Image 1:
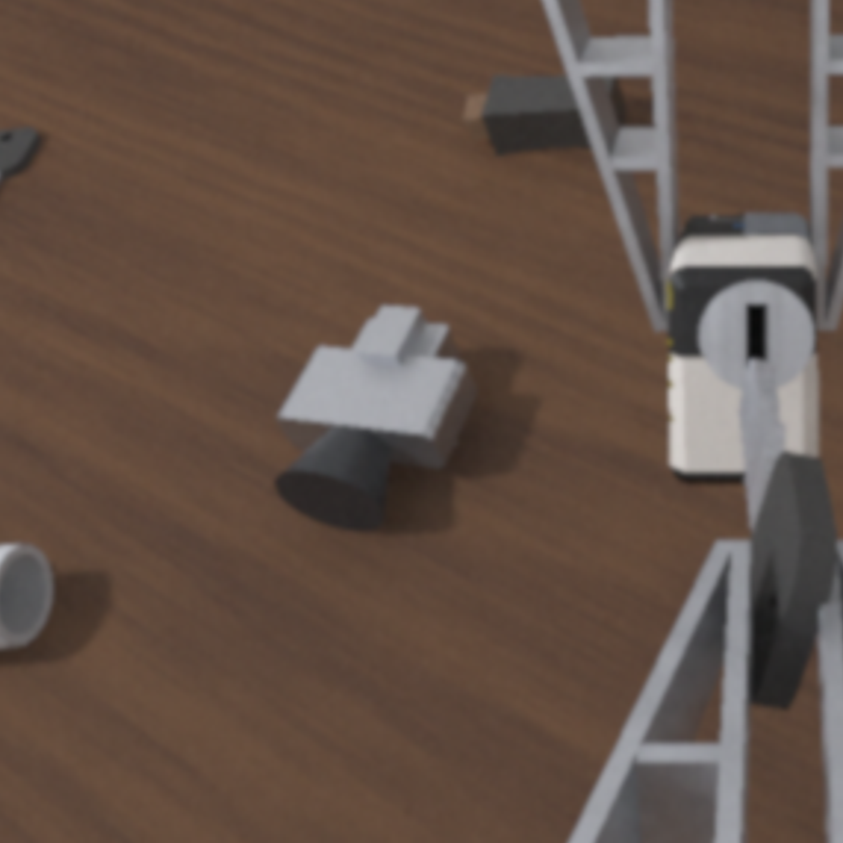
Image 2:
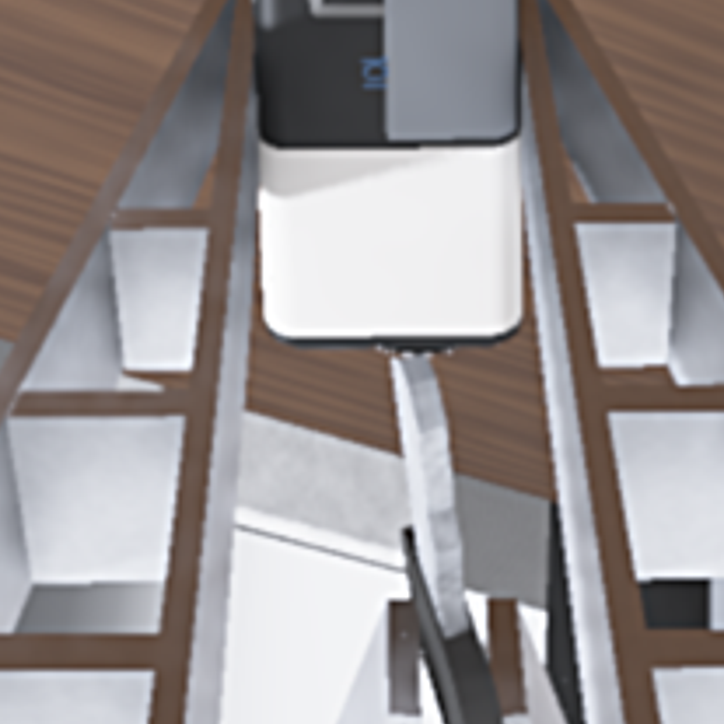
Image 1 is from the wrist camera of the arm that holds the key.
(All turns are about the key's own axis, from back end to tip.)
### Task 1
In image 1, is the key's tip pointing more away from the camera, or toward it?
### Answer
away

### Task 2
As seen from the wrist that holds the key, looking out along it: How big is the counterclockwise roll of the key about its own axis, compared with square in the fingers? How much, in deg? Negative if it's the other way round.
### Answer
-16.1
